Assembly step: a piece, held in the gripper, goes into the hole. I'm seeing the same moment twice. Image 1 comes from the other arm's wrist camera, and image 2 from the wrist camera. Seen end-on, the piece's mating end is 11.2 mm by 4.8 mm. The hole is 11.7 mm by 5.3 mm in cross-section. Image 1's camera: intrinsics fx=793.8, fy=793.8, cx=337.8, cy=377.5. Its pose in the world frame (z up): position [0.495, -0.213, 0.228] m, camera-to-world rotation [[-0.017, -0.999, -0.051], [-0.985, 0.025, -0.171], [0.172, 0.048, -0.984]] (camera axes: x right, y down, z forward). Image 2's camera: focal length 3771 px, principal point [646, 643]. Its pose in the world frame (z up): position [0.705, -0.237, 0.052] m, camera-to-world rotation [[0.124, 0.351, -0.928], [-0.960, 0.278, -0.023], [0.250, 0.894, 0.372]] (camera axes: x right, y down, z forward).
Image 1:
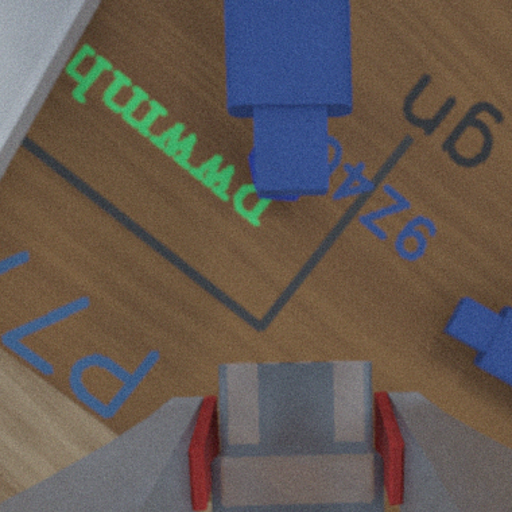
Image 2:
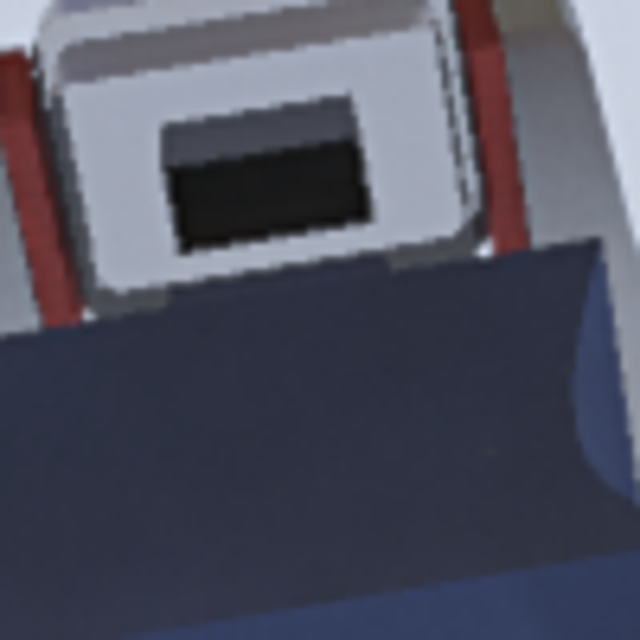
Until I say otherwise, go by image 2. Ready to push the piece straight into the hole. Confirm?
Yes. It's lined up and straight, so push it straight in.
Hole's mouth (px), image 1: [295, 362]
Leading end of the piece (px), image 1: [292, 192]
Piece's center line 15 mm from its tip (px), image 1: [289, 95]
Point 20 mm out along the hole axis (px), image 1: [292, 234]
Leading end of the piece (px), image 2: [285, 312]
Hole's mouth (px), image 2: [269, 196]
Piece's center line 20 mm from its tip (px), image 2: [296, 420]
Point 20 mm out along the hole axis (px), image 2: [278, 279]
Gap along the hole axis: 26.6 mm
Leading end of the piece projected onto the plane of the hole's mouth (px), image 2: [272, 198]
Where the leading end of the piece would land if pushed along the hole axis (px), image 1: [296, 362]
